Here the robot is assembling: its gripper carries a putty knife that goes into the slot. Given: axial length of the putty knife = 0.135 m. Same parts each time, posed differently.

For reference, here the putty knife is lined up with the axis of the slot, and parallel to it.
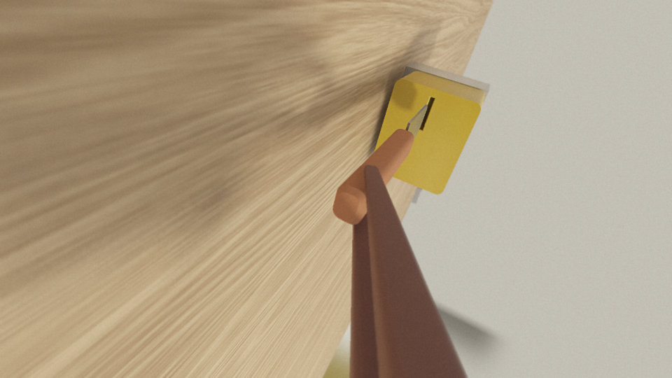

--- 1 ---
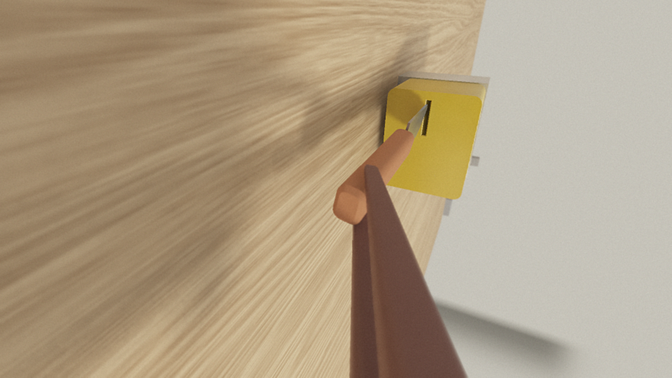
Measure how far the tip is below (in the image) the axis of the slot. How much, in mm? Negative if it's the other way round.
0
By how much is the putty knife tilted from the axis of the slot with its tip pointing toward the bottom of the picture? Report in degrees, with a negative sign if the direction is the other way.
0
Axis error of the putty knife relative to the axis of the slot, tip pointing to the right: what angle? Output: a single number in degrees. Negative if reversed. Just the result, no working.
0
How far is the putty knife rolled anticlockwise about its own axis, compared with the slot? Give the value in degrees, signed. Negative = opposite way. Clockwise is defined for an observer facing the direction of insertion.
-12
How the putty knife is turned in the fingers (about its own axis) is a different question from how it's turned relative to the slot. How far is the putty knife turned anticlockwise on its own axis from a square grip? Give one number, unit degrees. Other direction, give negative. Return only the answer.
0

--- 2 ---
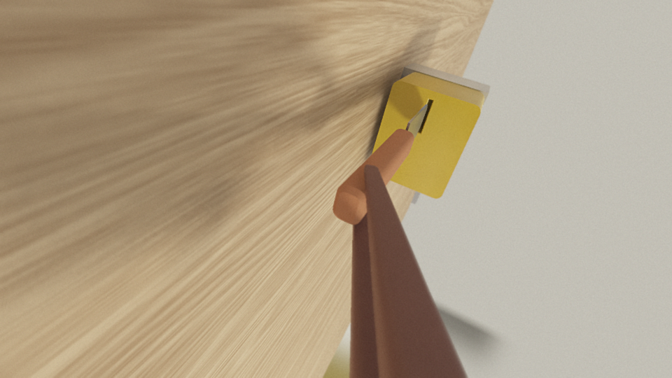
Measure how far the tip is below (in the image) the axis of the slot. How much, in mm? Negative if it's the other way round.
0
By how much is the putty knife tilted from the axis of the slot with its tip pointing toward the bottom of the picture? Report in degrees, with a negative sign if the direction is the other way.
0
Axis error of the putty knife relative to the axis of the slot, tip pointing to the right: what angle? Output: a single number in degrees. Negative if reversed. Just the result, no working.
0
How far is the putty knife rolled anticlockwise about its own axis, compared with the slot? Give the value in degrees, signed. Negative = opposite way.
0
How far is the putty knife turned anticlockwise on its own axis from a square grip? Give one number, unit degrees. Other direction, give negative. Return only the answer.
0
